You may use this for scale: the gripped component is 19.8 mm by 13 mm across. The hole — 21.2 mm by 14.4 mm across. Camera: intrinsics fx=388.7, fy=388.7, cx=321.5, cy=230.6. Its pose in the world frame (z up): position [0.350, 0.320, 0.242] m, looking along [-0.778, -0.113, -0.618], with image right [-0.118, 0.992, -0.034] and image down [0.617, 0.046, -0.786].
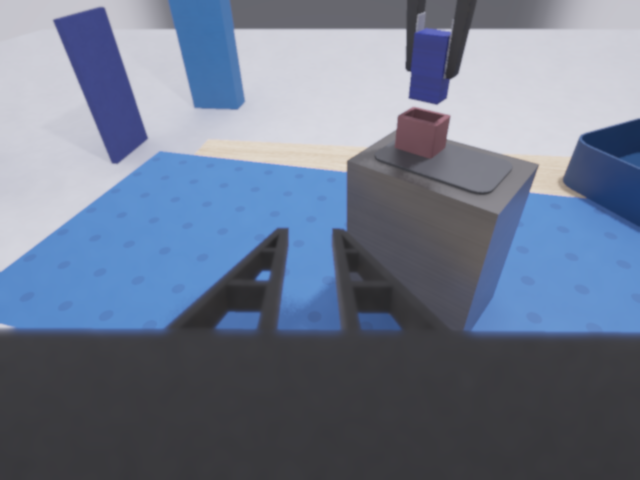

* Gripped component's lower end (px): [427, 99]
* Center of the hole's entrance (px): [424, 115]
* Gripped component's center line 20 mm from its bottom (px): [431, 65]
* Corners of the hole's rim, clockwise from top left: [403, 115], [414, 108], [444, 115], [434, 122]
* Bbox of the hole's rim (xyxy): [403, 108, 444, 122]
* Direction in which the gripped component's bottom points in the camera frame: [0.03, 0.79, 0.62]
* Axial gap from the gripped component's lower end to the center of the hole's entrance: 10 mm
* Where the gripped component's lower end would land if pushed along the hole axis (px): [425, 114]

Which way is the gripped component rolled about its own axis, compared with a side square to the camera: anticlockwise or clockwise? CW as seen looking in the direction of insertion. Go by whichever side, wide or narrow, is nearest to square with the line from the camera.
Clockwise

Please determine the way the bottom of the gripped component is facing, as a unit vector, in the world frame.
[0.00, 0.00, -1.00]

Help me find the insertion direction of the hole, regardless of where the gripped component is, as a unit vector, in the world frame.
[0.00, 0.00, -1.00]

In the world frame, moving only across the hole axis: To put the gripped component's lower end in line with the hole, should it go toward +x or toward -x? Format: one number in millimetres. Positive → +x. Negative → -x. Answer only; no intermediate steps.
2

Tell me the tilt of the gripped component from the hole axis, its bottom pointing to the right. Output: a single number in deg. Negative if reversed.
0
